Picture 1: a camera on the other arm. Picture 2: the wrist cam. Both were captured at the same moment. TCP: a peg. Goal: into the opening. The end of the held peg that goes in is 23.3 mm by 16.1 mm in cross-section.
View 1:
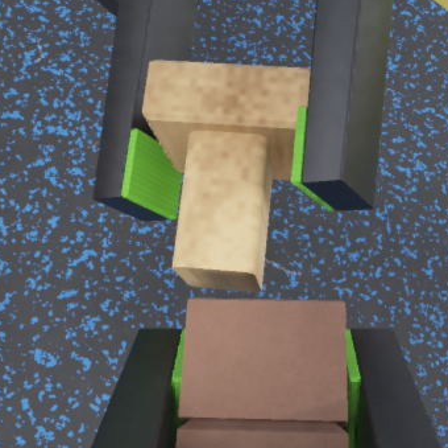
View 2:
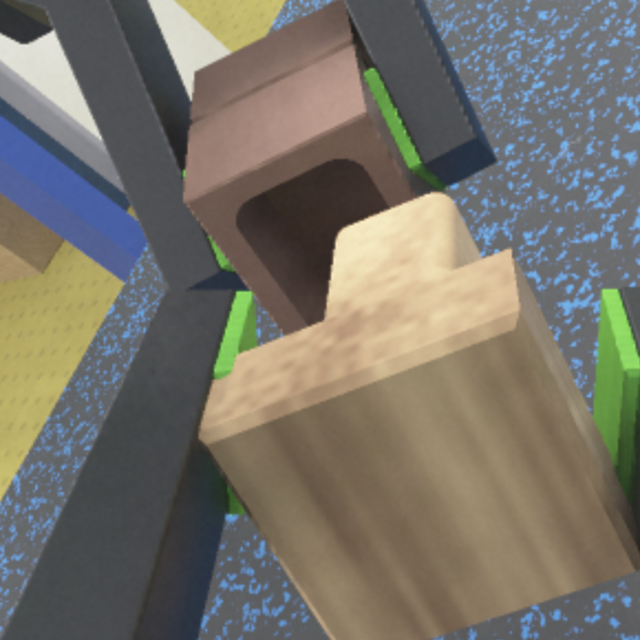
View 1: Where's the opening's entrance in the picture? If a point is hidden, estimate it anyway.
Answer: (268, 326)
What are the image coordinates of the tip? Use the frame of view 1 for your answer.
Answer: (219, 280)
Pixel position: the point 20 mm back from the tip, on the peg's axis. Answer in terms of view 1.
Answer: (229, 187)
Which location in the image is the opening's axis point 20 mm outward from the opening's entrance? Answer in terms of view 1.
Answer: (271, 231)
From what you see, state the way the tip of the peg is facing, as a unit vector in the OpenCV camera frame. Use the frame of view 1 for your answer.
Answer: [-0.09, 0.97, -0.24]
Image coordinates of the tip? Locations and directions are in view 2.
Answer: (425, 284)
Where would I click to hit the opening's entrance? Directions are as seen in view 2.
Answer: (335, 249)
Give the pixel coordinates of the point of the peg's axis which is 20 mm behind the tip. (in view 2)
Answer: (426, 378)
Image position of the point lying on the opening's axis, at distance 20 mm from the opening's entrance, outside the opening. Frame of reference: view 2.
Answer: (346, 348)
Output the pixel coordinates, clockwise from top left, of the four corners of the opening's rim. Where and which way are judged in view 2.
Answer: (224, 211), (353, 148), (438, 285), (318, 341)
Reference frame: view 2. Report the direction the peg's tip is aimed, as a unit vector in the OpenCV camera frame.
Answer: [0.01, -0.40, 0.92]
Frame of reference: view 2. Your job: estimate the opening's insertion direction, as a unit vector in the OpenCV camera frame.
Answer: [-0.13, -0.51, 0.85]
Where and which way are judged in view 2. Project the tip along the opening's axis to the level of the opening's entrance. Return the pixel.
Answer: (415, 236)
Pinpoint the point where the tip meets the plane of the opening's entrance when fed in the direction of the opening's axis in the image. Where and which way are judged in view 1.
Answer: (216, 330)
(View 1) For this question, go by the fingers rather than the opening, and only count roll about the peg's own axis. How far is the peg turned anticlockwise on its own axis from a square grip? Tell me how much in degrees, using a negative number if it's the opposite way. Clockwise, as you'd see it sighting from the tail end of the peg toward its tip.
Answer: 24
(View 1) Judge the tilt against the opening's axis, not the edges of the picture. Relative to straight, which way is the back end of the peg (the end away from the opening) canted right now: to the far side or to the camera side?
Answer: Camera side
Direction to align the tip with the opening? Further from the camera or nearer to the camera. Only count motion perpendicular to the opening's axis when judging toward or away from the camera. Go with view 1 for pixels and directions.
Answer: Nearer
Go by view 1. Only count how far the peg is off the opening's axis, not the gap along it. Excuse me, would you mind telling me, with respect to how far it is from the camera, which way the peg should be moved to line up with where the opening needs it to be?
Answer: Nearer the camera
